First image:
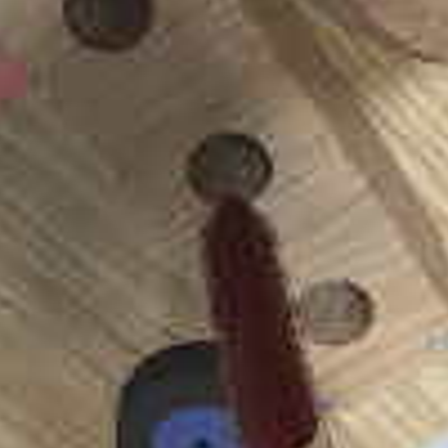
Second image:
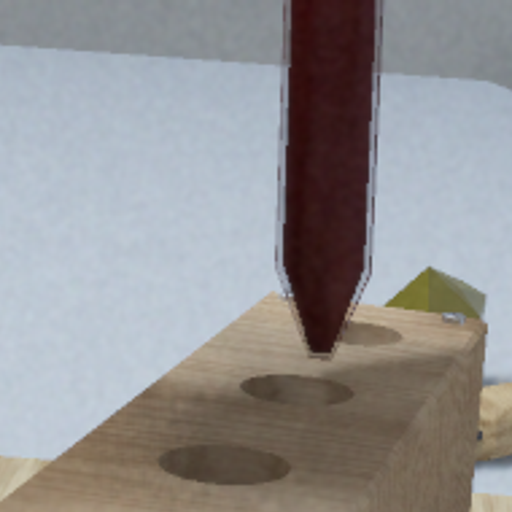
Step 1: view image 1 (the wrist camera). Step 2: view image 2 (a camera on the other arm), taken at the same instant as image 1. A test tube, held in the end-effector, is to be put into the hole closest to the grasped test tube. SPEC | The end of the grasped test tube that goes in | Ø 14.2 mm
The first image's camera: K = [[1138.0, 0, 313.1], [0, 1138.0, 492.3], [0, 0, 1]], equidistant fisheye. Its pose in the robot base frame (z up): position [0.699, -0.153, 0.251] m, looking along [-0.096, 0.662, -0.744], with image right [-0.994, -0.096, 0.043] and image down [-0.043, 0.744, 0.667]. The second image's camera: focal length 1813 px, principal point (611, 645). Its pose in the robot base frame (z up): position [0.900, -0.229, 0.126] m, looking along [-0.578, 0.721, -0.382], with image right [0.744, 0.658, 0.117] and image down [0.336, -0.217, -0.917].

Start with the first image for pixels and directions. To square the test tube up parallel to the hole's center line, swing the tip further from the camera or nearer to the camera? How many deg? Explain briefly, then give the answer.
If it were straight, the test tube would be seen about 27° from end-on
It's seen about 34° from end-on
Its tail end leans 34 - 27 = 7° further from the camera, so its tip points nearer to the camera
So: further, 7°
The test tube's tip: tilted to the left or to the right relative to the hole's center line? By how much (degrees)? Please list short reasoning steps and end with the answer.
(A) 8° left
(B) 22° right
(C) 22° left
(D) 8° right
Tip at (229, 200)
50 mm back along its center line: (267, 375)
If it were straight, that would be at (224, 349)
The difference has a component of 45.0 px to the right
At about 6.44 px/mm, that's 45.0 / 6.44 = 7.0 mm
Its tail end leans asin(7.0 / 50) = 8° that way, so its tip points to the left
So: A
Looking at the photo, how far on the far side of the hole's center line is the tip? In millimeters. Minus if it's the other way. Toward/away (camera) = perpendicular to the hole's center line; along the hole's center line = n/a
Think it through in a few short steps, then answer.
The first image: tip at (229, 200), hole at (229, 170)
The second image: tip at (319, 358), hole at (297, 389)
Let g be the gap along the axis, d the offset away from the first image's camera, and s the offset to the right in the first image
s ≈ 0.3 mm
In the first image it looks 5.7 mm out along the axis: 0.43 g + 0.9 d = 5.7
In the second image it looks 4.9 mm out along the axis: 0.96 g + 0.18 d + 0.2 s = 4.9
Solving: g = 4.2 mm, d = 4.3 mm
So: 4.3
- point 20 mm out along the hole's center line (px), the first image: (227, 219)
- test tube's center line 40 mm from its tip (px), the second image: (330, 79)
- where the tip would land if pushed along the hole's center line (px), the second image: (318, 385)
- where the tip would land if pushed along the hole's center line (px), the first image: (230, 190)
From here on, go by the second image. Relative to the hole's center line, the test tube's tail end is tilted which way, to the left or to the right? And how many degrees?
left, 1°
